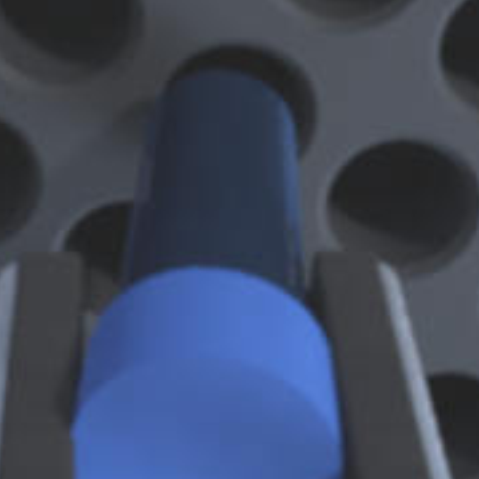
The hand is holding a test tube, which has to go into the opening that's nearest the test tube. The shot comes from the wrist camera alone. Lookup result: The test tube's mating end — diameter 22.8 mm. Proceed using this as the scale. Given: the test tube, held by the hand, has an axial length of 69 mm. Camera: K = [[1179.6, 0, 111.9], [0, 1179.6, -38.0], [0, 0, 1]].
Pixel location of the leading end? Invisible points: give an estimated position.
[219, 133]
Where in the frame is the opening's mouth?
[232, 116]
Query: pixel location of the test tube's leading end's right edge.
[286, 125]
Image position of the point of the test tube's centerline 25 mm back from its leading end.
[215, 223]
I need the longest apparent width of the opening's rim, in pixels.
148
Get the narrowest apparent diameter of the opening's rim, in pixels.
134
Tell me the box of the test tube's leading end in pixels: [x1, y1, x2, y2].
[154, 73, 286, 190]
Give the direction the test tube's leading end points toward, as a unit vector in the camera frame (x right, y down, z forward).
[0.11, -0.35, 0.93]
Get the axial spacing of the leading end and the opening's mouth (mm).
5.3
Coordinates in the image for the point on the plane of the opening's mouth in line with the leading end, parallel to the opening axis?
[217, 119]
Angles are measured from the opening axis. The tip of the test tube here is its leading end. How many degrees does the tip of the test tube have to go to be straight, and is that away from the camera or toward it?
2°, away from the camera
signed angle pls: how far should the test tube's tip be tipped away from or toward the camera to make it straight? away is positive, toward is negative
+2°
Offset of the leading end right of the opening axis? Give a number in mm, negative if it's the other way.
-2.5
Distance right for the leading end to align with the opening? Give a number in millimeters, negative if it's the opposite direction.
+2.5
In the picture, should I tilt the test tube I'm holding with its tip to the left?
Yes
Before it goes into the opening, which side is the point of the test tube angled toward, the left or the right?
It's angled toward the right.
